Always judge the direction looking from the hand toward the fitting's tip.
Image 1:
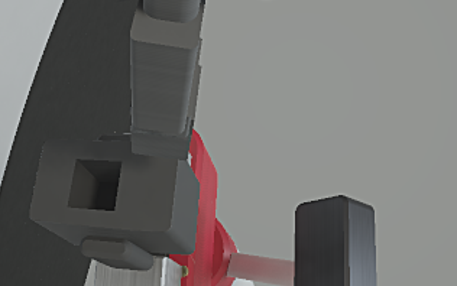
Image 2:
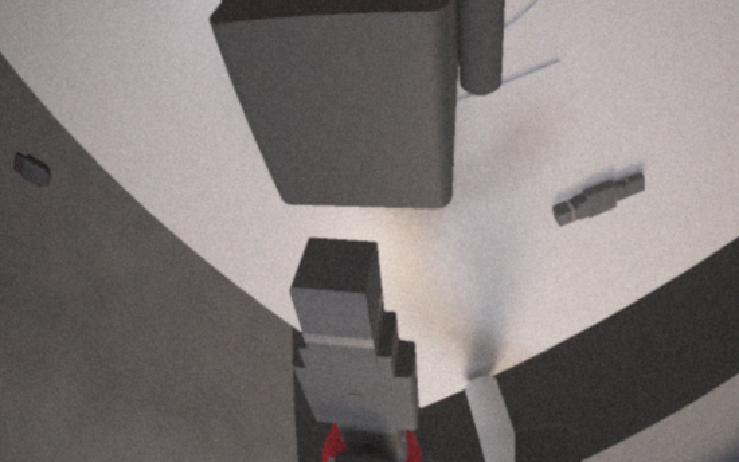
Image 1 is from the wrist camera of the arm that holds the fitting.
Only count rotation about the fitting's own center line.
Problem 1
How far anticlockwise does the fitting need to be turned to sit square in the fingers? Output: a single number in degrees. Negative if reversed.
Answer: 0
